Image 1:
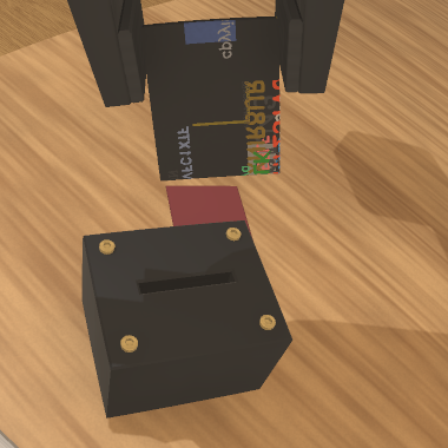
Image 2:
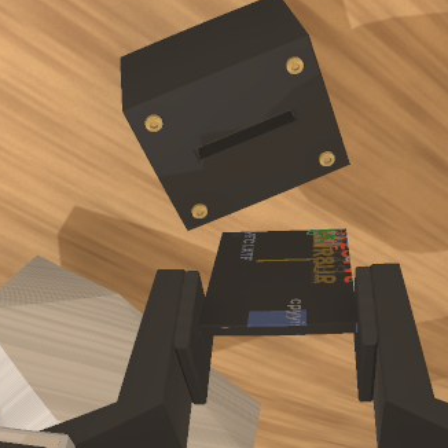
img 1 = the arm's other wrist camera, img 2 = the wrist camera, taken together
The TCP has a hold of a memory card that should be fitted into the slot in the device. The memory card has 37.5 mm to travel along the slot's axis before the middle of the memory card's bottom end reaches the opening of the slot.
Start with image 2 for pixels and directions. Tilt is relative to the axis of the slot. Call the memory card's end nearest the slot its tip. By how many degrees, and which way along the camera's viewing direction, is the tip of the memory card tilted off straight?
18° away from the camera
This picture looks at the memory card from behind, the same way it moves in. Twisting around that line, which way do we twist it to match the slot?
Counterclockwise.
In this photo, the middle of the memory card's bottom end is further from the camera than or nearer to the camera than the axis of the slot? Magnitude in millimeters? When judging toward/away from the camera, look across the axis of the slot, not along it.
0.1 mm nearer
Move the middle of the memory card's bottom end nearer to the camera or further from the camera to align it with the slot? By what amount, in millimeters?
0.1 mm further
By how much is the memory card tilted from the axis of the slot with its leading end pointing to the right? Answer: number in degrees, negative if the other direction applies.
11
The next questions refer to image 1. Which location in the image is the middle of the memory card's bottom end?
(219, 174)
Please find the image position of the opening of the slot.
(188, 281)
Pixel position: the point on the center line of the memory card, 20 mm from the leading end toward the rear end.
(213, 82)
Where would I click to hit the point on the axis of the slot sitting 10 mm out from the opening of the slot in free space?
(195, 257)
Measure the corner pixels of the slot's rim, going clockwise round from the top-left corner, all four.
(138, 281), (232, 270), (235, 280), (141, 292)
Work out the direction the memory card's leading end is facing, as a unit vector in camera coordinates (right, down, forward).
[0.05, 0.72, 0.69]
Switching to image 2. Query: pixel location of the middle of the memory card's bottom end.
(284, 235)
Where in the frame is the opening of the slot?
(246, 136)
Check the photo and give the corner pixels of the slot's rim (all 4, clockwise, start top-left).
(195, 150), (292, 111), (296, 121), (200, 161)
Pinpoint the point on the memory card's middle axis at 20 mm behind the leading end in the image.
(280, 289)
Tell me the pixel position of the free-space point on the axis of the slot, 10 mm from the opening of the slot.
(255, 158)
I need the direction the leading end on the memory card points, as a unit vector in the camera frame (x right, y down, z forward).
[0.02, -0.29, 0.96]
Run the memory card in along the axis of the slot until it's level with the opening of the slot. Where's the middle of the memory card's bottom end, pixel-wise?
(246, 136)
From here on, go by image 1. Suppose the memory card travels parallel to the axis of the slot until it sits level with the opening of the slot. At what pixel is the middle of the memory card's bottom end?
(188, 280)
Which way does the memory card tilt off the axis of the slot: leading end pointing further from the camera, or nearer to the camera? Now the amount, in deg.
11° nearer
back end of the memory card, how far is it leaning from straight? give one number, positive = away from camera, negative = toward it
+11°
